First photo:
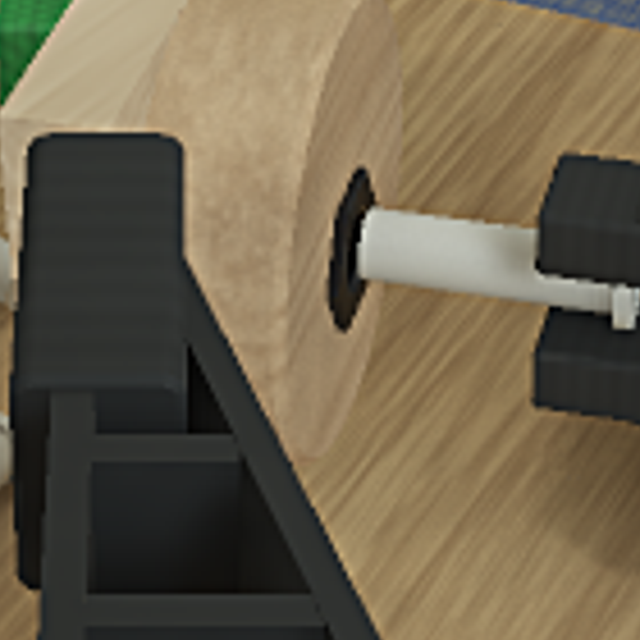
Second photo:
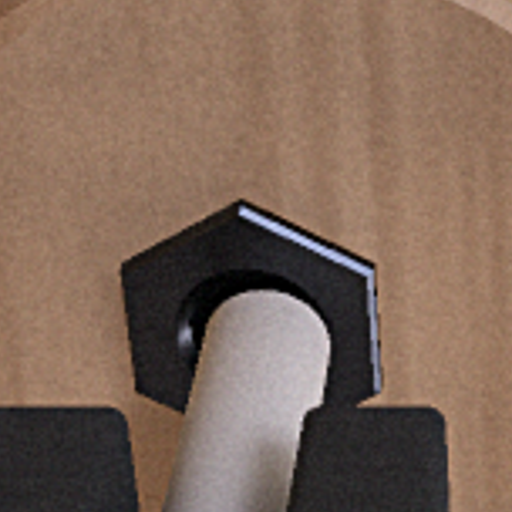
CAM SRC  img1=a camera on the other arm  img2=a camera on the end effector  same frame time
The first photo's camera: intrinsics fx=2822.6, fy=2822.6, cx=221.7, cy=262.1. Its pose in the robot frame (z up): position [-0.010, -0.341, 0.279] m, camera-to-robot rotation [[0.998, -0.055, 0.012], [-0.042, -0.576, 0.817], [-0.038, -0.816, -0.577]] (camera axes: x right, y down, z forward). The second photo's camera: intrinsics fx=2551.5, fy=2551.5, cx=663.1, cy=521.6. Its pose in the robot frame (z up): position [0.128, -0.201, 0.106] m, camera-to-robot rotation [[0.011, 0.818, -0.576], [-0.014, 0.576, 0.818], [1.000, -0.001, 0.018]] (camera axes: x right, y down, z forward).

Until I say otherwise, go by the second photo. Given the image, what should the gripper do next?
Shift the grasped bushing 1.2 mm to the left. Then push it straight in.
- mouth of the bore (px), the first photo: (358, 250)
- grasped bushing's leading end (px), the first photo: (367, 243)
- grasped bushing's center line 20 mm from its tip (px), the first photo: (528, 265)
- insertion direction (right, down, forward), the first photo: [-0.96, -0.14, 0.25]
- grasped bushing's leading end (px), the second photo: (267, 344)
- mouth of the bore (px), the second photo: (251, 335)
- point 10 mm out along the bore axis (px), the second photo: (235, 412)
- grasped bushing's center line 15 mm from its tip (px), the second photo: (242, 463)
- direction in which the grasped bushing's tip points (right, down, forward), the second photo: [-0.02, -0.59, 0.81]
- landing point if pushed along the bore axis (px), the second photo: (269, 335)
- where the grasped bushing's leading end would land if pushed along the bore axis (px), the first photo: (358, 242)
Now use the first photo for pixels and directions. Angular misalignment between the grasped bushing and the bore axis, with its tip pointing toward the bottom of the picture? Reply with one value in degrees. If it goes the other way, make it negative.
0.0
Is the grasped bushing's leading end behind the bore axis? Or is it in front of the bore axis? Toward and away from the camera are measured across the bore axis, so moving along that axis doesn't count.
in front
